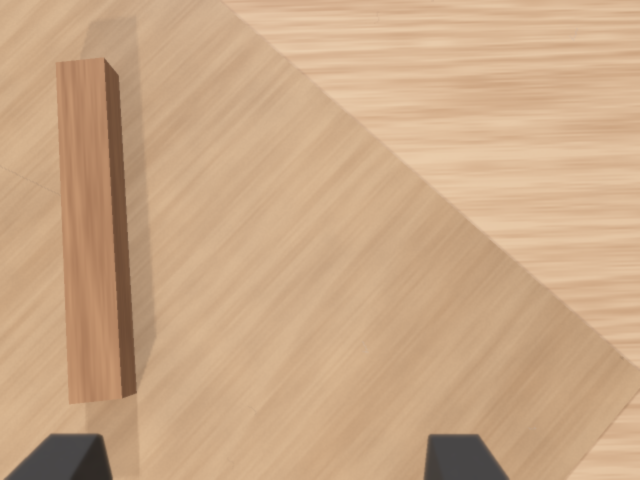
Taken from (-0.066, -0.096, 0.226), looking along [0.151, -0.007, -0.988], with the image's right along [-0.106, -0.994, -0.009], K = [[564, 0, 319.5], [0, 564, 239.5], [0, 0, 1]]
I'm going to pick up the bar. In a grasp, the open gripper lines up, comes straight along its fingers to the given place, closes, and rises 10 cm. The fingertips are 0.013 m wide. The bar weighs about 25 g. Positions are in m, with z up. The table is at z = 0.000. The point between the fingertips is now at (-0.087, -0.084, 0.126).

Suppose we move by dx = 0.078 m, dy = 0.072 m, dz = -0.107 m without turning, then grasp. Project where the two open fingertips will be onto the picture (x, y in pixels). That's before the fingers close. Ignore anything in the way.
(15, 198) and (157, 198)

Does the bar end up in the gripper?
No.
